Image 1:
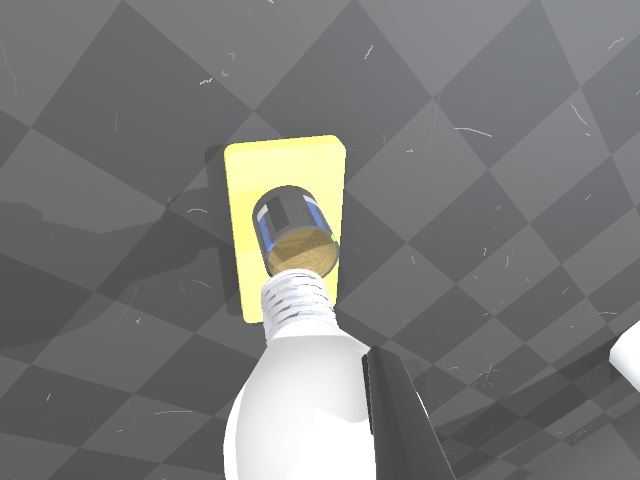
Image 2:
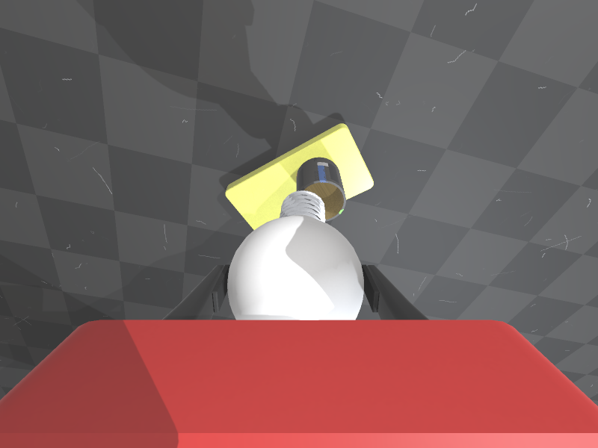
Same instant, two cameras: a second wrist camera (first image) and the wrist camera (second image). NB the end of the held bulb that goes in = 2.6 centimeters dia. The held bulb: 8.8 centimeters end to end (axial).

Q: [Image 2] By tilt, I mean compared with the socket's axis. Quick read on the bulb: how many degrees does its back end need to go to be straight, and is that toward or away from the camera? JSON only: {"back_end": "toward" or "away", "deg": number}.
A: {"back_end": "away", "deg": 1.8}
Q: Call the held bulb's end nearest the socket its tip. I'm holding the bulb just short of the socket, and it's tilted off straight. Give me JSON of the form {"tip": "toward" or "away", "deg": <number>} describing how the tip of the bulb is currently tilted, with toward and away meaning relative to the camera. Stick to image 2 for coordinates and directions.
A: {"tip": "away", "deg": 1.8}
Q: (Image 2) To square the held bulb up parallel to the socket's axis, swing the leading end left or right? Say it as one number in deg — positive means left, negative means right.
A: 4.2
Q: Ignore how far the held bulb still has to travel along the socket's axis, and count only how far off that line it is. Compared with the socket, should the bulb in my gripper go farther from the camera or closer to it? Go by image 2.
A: It should go farther from the camera.
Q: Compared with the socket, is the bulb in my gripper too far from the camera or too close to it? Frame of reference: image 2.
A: It's too close to the camera.
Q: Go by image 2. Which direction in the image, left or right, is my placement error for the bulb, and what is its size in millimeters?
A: Left, 10.9 mm
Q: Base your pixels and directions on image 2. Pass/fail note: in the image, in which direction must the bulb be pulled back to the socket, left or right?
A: Right
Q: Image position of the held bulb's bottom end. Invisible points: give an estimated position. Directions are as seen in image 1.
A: x=292, y=291
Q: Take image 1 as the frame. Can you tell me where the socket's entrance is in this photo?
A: x=303, y=258
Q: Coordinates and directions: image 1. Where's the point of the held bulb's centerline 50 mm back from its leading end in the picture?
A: x=321, y=412
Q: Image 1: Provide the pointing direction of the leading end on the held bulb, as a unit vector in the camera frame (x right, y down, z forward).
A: [-0.21, -0.62, 0.75]
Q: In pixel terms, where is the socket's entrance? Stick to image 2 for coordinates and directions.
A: x=321, y=202
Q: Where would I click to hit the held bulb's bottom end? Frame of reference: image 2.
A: x=303, y=208
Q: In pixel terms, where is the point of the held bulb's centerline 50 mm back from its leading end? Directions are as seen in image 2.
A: x=297, y=267
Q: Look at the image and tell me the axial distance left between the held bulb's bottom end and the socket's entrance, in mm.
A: 7.6 mm
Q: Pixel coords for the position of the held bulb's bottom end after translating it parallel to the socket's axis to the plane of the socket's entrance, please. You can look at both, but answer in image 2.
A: x=303, y=201
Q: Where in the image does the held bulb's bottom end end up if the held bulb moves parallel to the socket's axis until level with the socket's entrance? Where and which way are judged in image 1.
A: x=288, y=278
